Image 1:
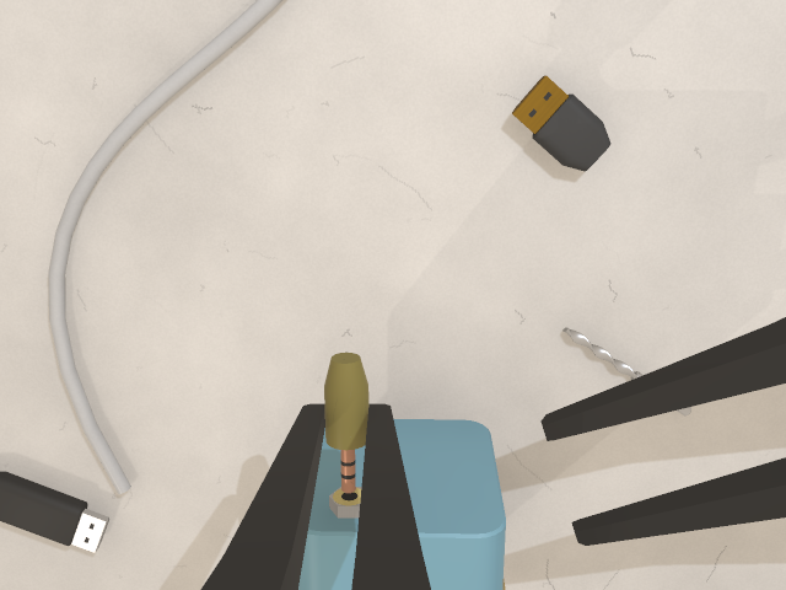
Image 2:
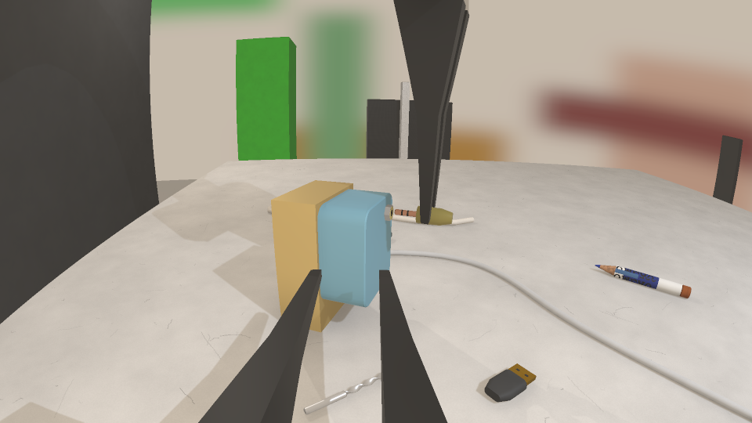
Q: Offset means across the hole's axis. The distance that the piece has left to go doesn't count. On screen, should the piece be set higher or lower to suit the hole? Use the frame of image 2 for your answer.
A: lower
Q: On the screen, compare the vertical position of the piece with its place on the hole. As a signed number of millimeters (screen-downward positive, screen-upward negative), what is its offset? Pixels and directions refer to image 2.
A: -1.0 mm
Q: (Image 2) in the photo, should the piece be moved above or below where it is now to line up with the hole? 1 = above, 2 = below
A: 2
